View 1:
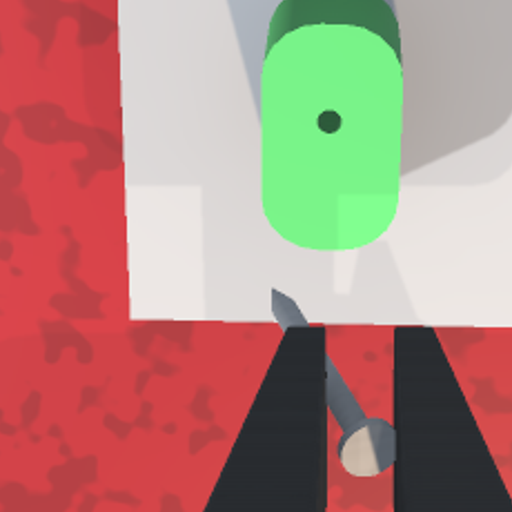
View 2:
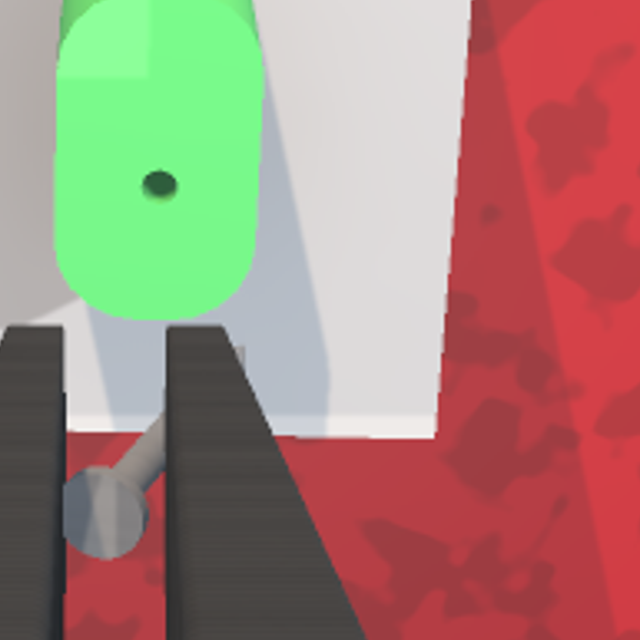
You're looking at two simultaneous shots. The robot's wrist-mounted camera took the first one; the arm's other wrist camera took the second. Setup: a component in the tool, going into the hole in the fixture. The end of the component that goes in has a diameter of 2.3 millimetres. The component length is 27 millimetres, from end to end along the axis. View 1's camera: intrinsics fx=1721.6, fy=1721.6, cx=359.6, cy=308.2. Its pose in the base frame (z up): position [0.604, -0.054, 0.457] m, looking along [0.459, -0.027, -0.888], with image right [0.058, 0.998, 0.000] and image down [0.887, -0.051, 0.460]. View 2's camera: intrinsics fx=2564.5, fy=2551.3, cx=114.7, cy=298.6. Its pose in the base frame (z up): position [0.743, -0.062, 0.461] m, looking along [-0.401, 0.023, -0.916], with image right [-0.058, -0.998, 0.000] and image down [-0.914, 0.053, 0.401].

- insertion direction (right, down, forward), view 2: [0.00, -0.40, 0.92]
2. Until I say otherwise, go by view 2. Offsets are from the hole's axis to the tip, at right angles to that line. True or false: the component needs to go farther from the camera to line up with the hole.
True
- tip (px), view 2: [243, 347]
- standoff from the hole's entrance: 35.3 mm
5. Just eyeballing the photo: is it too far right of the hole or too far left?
It's too far right.
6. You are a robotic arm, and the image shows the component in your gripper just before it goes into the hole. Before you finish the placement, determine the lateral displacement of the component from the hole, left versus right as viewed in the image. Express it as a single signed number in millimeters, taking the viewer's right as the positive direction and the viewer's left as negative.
+4.9 mm
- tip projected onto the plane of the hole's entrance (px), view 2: [221, 152]
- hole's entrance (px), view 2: [159, 187]
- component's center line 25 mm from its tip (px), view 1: [363, 438]
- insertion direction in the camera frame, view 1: [0.00, -0.46, 0.89]
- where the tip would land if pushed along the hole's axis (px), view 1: [287, 145]
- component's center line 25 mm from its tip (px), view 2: [109, 503]
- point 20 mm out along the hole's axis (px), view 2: [164, 292]
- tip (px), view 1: [273, 290]
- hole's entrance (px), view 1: [329, 121]
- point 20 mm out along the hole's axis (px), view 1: [326, 194]
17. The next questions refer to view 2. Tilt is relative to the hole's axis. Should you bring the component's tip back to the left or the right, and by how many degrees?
The left, 19°
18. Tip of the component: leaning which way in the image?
Right
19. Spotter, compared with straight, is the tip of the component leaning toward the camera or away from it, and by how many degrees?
Away from the camera, 5°
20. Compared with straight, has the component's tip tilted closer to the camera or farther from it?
Farther from the camera.
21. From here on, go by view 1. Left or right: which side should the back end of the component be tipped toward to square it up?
Left
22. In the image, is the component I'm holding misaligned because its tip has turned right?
No
